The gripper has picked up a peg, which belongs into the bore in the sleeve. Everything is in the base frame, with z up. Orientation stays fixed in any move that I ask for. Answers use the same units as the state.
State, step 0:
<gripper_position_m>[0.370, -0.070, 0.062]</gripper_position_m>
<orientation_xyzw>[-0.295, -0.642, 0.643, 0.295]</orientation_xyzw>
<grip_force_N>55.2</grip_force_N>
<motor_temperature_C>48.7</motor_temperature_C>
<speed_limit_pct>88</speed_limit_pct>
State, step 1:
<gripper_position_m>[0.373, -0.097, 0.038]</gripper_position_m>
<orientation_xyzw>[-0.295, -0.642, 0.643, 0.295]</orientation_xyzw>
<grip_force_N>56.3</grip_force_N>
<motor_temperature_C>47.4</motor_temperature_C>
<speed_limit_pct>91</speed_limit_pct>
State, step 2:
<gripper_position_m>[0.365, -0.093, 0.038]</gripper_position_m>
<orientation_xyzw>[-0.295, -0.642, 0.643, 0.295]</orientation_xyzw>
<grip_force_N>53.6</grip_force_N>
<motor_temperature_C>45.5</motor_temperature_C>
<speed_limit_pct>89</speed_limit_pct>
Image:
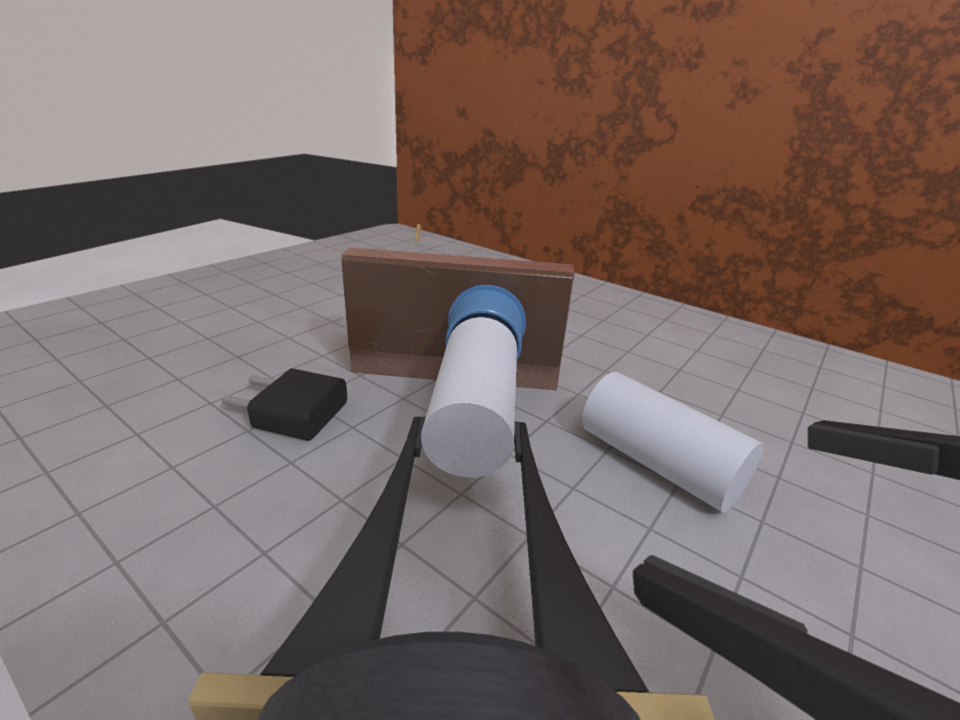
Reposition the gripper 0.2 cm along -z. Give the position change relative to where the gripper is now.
[0.000, 0.000, -0.002]
